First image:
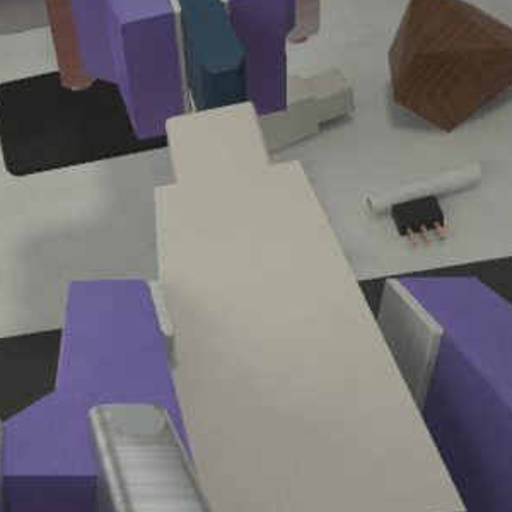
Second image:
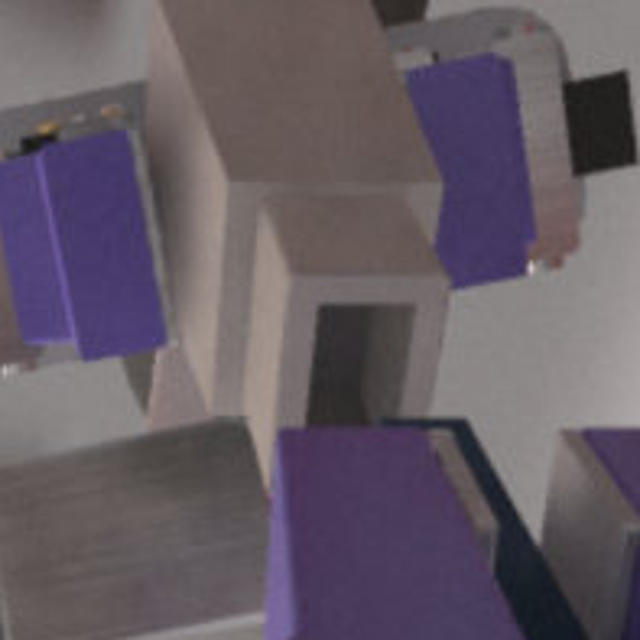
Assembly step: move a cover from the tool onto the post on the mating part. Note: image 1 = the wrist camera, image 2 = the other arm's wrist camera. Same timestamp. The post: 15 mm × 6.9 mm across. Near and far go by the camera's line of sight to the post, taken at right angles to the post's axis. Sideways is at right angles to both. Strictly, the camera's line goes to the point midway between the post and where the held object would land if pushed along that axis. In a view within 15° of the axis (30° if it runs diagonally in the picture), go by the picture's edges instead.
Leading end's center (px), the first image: (214, 165)
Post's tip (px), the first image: (226, 105)
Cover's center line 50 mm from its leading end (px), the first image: (270, 412)
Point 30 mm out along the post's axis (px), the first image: (265, 208)
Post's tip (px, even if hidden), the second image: (409, 494)
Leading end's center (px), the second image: (356, 392)
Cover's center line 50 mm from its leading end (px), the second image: (275, 182)
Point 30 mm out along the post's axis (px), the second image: (352, 362)
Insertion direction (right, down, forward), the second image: [0.00, 0.46, -0.89]
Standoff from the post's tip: 7 mm
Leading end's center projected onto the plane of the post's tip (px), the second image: (370, 427)
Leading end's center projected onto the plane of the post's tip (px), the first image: (206, 142)
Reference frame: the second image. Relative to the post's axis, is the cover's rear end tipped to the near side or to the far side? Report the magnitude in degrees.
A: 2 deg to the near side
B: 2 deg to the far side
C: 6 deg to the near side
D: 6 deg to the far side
C
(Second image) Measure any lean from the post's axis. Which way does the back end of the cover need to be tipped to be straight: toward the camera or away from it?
The back end needs to be tipped away from the camera.
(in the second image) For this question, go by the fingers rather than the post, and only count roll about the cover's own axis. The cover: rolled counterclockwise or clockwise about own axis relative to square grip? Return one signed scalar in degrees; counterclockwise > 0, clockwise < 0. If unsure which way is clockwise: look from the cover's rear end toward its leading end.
13
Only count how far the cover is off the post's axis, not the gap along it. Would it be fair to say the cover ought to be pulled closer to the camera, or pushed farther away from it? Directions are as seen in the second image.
pushed
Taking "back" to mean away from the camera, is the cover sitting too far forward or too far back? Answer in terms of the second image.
too far forward
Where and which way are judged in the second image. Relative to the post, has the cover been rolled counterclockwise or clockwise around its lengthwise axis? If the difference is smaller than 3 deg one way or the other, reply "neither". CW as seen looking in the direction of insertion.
neither
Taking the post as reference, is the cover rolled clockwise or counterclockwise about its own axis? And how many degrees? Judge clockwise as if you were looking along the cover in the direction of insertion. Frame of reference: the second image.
Counterclockwise, 1 deg
